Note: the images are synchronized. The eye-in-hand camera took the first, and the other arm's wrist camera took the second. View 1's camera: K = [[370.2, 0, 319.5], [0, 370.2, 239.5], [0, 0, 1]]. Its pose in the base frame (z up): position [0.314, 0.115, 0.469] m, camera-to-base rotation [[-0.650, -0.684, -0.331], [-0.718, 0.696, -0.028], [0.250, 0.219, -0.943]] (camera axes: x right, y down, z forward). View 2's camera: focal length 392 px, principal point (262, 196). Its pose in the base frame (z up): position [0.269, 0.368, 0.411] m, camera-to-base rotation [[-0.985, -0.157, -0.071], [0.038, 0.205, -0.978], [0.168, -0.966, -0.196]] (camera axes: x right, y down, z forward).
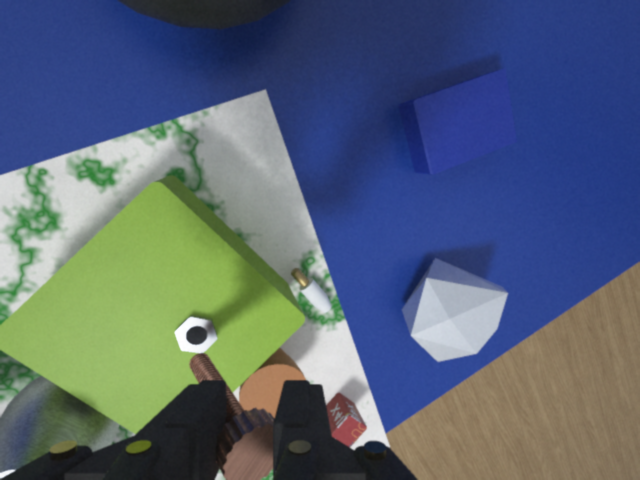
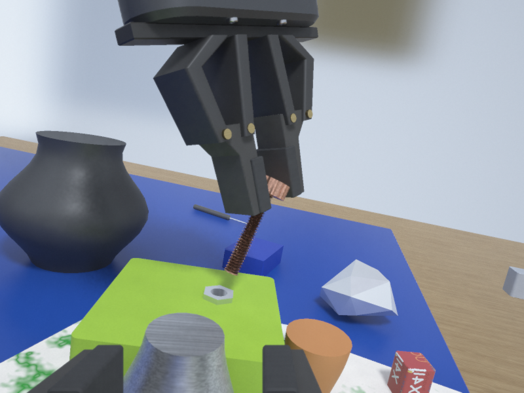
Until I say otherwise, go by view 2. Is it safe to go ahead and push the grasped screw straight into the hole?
No. Swing the grasped screw's back end 15° to the left and 13° nearer to the camera, pivoting on its leading end. Shift the grasped screw 4.5 mm to the left and 2.1 mm further from the camera. Then guide it straight in.
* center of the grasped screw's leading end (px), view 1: (199, 361)
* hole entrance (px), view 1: (196, 335)
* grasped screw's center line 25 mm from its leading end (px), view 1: (221, 398)
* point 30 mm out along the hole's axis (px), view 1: (190, 376)
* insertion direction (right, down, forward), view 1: [-0.25, -0.22, 0.94]
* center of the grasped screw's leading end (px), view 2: (230, 272)
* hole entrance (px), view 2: (218, 292)
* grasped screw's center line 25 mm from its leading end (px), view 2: (251, 228)
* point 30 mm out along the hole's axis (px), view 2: (227, 238)
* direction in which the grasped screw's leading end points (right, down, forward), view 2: [-0.41, 0.91, -0.04]
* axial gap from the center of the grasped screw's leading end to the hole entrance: 12.8 mm
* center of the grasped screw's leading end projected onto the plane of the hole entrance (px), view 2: (227, 295)
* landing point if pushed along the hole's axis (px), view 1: (200, 345)
